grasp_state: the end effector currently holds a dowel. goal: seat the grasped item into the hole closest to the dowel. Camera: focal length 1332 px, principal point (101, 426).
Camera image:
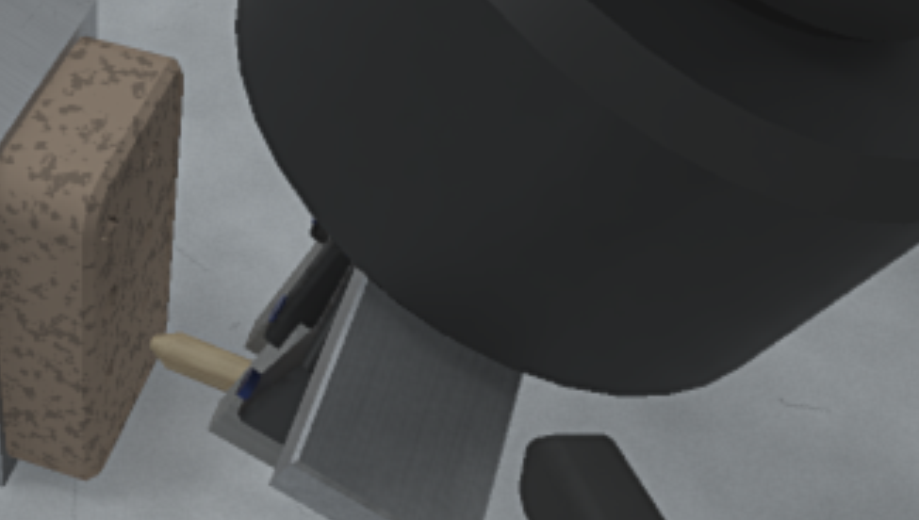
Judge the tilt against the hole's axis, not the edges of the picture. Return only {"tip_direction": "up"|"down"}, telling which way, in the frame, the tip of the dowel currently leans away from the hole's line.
{"tip_direction": "up"}

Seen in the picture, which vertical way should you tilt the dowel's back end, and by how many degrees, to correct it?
Up, 5°

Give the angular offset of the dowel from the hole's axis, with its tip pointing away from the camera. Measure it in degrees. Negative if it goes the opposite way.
-6

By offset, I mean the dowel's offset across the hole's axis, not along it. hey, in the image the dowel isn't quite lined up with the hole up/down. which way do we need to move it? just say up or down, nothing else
up

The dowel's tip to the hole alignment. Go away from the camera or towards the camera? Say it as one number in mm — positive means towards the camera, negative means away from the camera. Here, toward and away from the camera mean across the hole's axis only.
-1.8

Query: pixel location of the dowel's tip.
(151, 341)

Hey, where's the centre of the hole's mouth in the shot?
(110, 303)

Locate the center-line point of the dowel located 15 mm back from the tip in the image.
(233, 374)

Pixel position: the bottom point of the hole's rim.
(104, 323)

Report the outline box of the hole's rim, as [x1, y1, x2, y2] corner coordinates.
[102, 283, 117, 323]

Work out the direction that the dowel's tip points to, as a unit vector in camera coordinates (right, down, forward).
[-0.92, -0.38, 0.11]

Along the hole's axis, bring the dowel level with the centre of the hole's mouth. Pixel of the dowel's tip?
(100, 326)

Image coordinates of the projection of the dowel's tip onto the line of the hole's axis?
(160, 319)

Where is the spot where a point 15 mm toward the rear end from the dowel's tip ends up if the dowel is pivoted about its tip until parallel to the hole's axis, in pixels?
(235, 366)
